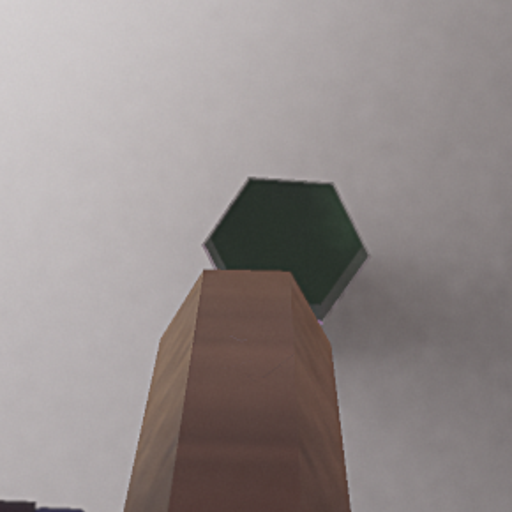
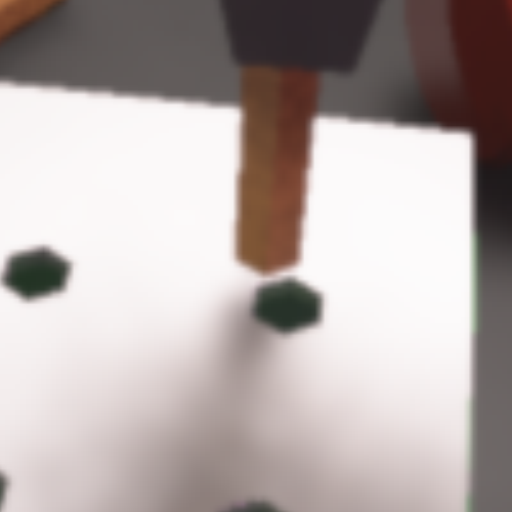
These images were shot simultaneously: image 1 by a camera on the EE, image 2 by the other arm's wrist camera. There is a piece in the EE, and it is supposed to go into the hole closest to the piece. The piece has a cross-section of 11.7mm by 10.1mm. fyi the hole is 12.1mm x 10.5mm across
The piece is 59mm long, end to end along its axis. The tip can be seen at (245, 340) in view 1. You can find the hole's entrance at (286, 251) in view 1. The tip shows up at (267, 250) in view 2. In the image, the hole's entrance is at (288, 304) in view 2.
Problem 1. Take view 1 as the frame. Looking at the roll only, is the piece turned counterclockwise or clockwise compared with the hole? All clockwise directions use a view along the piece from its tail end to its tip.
counterclockwise
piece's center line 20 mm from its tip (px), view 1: (239, 465)
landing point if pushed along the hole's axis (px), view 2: (264, 288)

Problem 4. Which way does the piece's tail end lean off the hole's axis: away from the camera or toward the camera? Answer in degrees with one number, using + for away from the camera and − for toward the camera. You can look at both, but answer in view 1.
0.0
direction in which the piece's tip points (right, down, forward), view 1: [0.06, -0.17, 0.98]
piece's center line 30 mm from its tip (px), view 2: (279, 94)
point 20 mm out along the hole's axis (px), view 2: (298, 211)
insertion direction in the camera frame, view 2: [0.03, 0.74, 0.67]
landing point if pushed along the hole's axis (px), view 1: (247, 300)
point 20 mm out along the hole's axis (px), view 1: (290, 345)
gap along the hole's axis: 8.6 mm

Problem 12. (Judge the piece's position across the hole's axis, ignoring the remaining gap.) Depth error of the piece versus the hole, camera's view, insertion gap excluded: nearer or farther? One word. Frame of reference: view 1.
farther
